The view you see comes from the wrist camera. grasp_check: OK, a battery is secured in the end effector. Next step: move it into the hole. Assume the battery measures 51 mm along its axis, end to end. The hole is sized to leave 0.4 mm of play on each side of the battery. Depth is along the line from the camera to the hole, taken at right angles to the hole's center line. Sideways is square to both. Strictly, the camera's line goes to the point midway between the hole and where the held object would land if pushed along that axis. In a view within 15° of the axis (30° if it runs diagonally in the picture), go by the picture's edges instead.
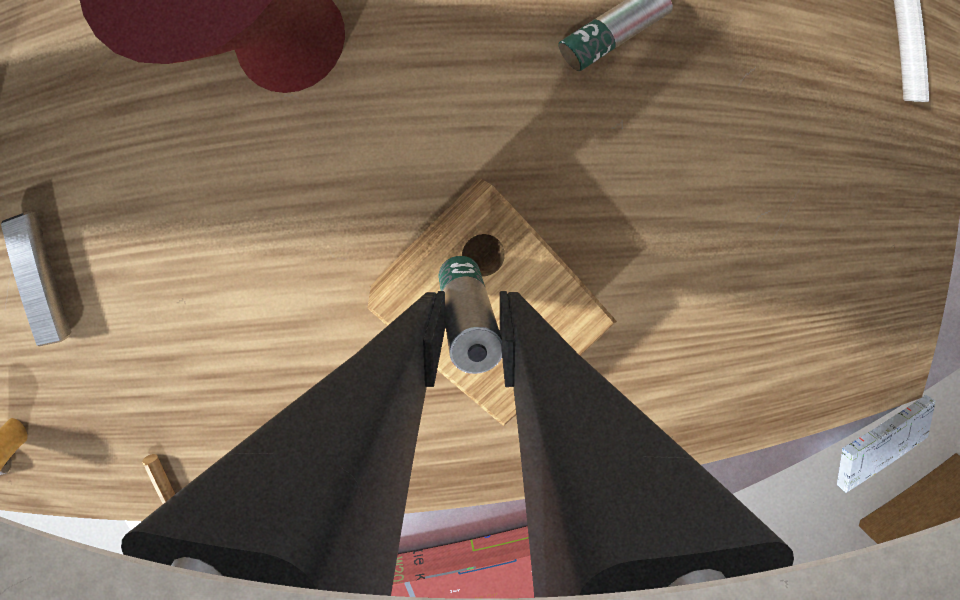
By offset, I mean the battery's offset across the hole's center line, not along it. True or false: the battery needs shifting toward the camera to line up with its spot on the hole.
True

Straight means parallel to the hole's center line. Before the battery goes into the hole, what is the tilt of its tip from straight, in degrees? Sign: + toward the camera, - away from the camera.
+6°

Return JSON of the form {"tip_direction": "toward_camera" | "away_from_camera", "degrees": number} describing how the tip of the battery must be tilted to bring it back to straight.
{"tip_direction": "away_from_camera", "degrees": 6}

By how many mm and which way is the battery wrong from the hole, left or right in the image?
10.5 mm left

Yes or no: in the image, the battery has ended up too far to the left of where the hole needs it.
Yes

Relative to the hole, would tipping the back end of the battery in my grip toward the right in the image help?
Yes

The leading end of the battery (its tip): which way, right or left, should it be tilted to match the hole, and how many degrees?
Left, 5°

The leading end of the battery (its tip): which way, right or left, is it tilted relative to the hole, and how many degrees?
Right, 5°
